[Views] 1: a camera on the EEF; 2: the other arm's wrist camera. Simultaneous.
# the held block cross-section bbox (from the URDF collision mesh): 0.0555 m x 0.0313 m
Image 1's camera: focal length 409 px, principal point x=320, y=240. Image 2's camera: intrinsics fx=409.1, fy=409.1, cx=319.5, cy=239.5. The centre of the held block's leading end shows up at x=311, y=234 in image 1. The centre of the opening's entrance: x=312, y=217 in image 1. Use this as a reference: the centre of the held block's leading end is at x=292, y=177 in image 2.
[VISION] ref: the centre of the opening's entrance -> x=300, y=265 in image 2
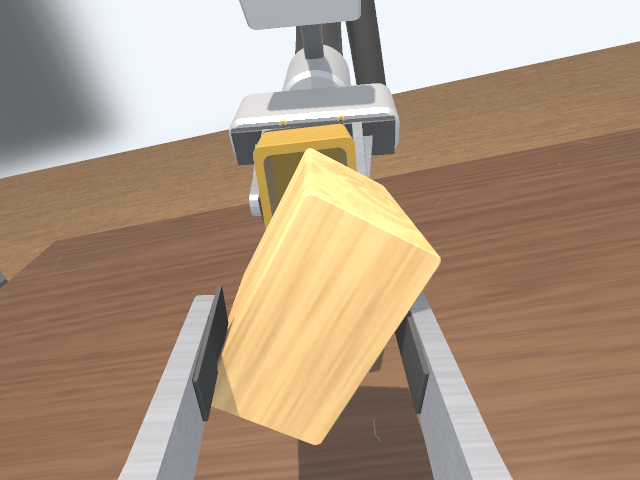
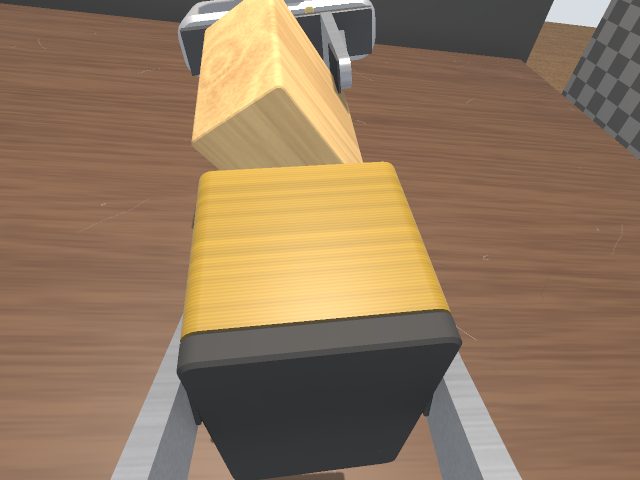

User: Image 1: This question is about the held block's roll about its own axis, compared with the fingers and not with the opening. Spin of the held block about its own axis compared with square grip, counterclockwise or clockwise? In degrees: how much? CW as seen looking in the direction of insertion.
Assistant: 28° clockwise
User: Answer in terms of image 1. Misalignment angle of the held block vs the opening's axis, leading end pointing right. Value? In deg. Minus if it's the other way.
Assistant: 1
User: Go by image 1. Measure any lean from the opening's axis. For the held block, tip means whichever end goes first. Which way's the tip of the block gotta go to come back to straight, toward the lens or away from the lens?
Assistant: Toward
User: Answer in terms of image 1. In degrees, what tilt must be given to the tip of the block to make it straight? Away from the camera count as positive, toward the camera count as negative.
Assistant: -4°
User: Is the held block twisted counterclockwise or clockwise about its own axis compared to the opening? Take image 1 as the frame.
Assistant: Clockwise
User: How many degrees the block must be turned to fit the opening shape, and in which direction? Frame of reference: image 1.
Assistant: 34° counterclockwise
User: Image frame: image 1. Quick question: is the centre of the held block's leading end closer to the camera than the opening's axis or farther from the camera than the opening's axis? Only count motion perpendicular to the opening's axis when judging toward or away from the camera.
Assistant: Closer
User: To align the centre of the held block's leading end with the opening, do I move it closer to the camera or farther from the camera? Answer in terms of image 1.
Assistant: Farther
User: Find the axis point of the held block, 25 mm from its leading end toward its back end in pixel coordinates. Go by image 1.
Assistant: x=312, y=261
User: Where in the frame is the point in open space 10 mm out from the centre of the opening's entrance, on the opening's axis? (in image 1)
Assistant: x=312, y=226
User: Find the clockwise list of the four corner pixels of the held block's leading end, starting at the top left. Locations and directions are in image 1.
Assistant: x=308, y=147, x=385, y=187, x=314, y=310, x=243, y=278
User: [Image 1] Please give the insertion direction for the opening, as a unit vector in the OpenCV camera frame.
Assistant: [-0.04, -0.41, 0.91]
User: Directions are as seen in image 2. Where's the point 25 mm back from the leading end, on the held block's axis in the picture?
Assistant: x=286, y=127
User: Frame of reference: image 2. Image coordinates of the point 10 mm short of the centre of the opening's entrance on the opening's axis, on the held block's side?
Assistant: x=297, y=238
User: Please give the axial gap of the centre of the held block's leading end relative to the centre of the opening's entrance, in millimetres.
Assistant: 31
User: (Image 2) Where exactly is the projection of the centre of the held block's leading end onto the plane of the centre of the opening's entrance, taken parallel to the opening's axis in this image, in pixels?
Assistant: x=301, y=252
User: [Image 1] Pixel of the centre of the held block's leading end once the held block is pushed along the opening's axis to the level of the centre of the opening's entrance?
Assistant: x=310, y=206
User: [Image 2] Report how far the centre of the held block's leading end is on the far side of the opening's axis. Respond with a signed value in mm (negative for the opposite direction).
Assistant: -5
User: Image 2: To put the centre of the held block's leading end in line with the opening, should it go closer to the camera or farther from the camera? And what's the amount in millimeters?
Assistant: 5 mm farther
